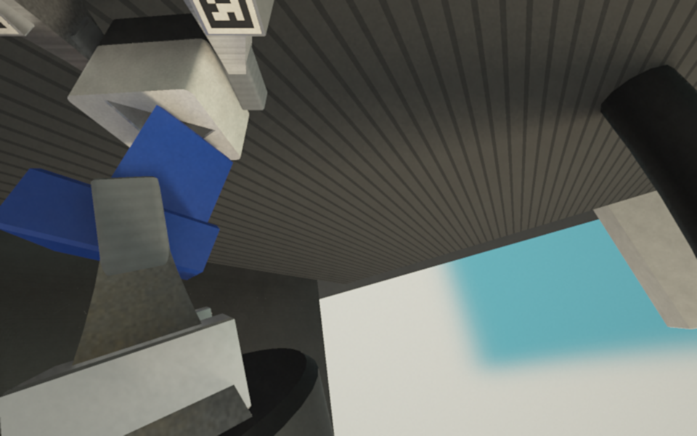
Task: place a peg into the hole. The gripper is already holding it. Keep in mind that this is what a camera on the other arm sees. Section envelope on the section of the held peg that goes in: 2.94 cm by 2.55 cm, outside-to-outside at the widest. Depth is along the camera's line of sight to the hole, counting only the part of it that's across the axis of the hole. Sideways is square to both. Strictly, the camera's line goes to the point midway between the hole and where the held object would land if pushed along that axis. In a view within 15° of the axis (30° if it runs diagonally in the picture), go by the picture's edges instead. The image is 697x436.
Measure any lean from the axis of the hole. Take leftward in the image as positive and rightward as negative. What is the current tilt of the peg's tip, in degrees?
-7°

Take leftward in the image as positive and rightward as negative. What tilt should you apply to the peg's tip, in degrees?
7°

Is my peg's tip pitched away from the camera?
No.

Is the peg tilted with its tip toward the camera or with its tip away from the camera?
It's tilted 7° with its tip toward the camera.

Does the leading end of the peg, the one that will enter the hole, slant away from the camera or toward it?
toward

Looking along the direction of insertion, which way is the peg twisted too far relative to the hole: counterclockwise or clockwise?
clockwise

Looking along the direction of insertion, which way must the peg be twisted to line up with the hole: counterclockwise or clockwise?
counterclockwise

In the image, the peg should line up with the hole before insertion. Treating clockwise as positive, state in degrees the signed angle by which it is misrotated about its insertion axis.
+39°

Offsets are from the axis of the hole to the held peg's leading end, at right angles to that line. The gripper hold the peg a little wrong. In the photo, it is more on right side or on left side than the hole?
Right side

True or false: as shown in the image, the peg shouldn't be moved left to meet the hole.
False

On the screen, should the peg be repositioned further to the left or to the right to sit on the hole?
It should be repositioned further to the left.
